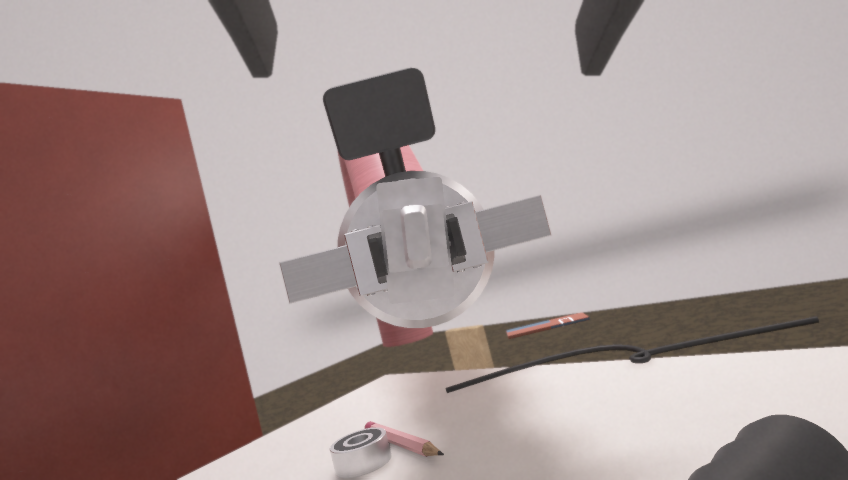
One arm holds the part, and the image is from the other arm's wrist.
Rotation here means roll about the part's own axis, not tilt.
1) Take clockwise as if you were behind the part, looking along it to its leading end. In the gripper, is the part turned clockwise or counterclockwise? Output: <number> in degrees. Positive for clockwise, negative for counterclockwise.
-8
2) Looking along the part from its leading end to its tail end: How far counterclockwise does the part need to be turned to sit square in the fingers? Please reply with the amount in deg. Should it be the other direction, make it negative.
8
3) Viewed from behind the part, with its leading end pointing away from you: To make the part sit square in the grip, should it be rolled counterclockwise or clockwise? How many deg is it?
8° clockwise
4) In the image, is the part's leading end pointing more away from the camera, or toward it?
toward
